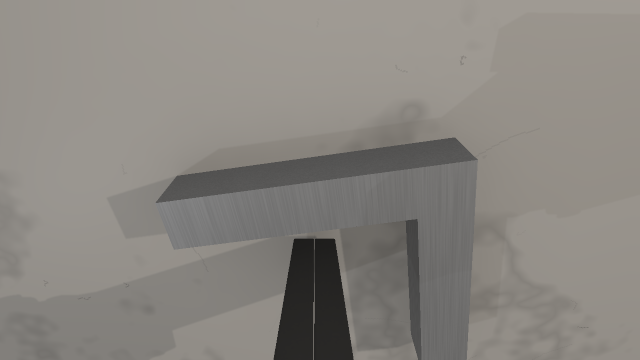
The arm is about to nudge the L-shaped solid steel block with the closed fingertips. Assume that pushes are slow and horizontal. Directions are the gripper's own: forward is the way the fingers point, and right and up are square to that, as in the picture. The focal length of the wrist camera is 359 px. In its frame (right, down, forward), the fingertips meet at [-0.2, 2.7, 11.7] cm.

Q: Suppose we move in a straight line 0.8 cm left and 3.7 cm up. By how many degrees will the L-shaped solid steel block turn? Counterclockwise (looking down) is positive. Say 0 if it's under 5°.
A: -19

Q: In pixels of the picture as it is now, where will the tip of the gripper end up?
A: [288, 158]

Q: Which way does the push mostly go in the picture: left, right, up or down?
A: up

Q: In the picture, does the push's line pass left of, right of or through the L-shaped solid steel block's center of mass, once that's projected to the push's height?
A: Left of it
